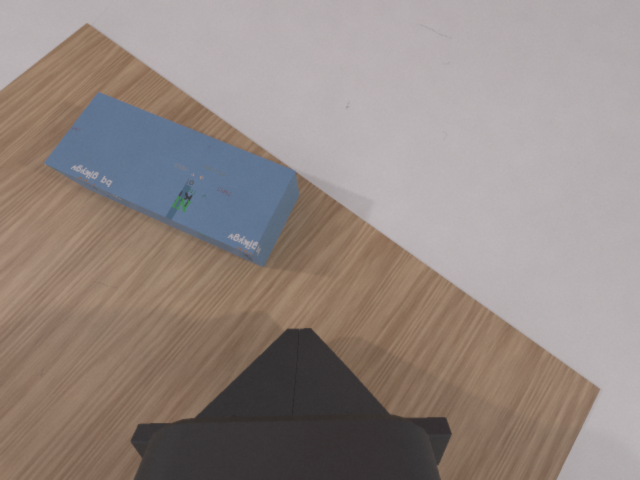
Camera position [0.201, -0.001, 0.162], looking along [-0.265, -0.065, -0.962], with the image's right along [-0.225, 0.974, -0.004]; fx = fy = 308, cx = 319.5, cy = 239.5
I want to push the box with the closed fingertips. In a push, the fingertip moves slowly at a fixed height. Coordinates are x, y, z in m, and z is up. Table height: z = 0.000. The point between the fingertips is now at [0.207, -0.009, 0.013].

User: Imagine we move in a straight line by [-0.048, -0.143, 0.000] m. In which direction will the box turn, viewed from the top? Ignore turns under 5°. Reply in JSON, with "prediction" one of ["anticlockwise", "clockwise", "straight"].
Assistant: {"prediction": "straight"}

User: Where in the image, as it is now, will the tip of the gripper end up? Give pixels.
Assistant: [62, 179]

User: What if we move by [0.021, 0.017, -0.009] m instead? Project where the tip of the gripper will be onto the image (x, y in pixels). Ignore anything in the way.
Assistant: [324, 387]

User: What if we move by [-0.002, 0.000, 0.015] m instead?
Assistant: [297, 329]

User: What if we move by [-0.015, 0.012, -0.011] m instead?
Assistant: [331, 309]
